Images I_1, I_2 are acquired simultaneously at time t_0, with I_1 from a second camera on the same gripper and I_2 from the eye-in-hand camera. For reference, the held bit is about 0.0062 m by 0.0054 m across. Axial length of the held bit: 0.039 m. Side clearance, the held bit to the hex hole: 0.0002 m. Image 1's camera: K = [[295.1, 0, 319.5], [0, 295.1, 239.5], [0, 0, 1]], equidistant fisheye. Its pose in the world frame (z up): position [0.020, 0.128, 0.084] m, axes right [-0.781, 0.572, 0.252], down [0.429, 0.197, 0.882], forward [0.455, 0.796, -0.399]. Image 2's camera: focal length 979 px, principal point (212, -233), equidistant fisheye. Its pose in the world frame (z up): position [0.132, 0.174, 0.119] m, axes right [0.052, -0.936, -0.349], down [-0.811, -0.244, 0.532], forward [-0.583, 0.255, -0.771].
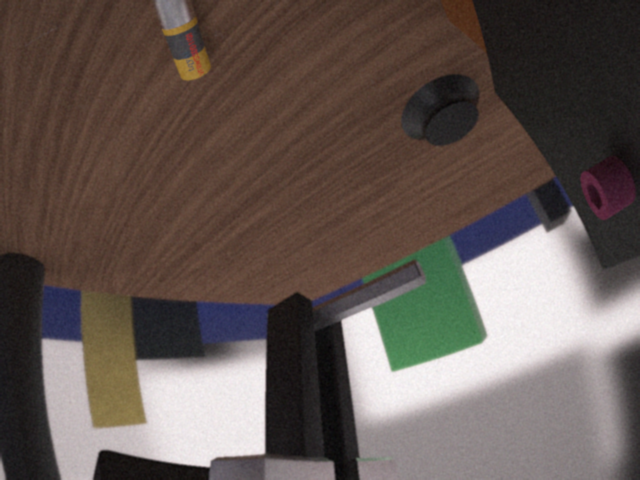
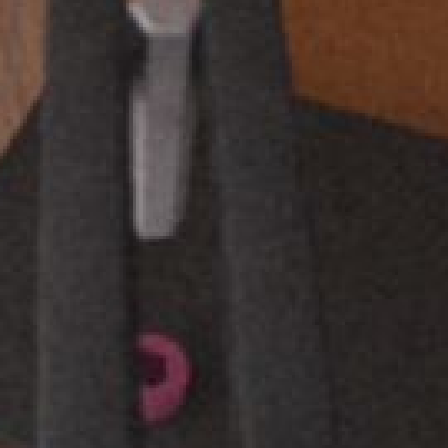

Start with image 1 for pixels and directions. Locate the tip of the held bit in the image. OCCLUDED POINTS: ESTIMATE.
(421, 270)
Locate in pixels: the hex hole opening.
(594, 195)
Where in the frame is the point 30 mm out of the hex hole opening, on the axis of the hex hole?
(481, 256)
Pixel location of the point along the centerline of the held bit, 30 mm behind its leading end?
(317, 317)
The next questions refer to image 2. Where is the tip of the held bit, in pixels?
(155, 216)
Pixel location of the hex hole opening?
(148, 368)
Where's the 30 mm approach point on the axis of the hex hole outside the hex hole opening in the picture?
(148, 289)
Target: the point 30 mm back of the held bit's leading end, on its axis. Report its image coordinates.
(164, 67)
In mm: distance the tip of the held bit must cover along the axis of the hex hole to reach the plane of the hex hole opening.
43.9 mm
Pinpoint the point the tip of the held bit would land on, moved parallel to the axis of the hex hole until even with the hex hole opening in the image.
(153, 350)
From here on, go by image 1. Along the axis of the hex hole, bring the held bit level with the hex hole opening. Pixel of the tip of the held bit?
(586, 184)
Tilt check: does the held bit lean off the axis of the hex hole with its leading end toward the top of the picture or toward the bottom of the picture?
Up
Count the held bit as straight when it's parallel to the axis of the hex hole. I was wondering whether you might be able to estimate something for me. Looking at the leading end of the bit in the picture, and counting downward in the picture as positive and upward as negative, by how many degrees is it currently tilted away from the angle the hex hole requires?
-2°
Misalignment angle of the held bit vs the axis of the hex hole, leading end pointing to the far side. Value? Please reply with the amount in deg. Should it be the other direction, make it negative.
+2
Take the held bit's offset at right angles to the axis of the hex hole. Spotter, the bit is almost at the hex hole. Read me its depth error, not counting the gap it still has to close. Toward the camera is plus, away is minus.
-1.0 mm
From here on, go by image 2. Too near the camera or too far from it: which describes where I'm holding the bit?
Too far from it.
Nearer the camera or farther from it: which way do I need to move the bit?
Nearer the camera.
